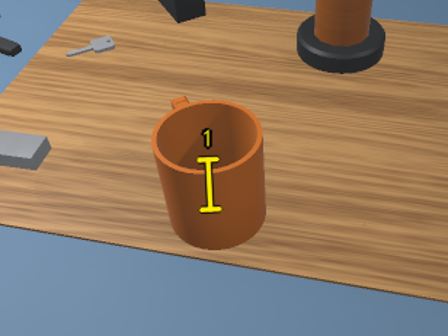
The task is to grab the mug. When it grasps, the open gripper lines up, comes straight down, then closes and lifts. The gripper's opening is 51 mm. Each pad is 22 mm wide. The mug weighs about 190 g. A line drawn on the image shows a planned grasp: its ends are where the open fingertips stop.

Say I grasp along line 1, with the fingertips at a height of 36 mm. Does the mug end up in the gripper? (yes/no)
no
